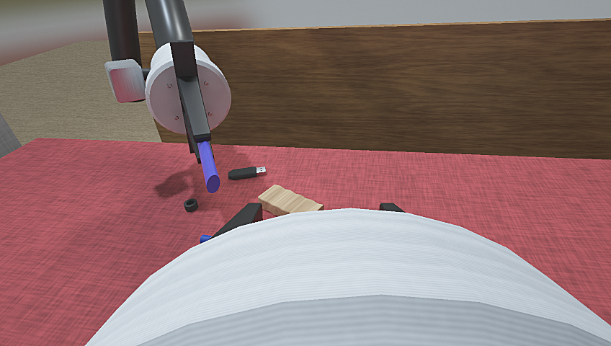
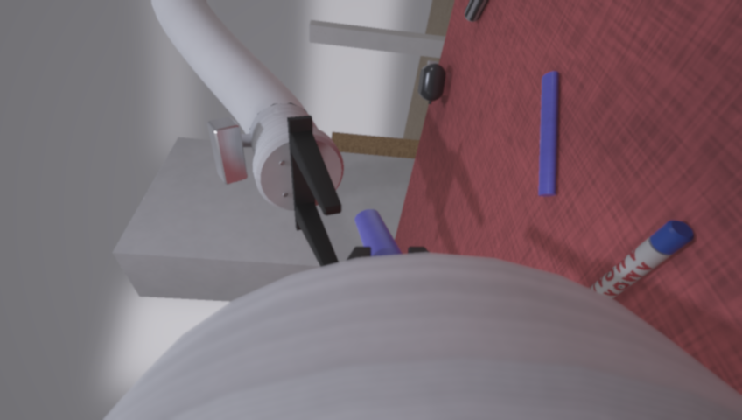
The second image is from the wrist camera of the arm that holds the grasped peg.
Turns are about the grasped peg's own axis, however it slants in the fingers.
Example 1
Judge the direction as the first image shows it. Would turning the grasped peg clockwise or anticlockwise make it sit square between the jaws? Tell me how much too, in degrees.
anticlockwise, 16.6 deg

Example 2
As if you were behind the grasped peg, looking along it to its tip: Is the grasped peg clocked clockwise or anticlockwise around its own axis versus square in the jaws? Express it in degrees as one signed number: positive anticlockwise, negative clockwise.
16.6

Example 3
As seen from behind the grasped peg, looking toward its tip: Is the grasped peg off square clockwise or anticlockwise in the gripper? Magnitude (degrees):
anticlockwise, 16.6 deg
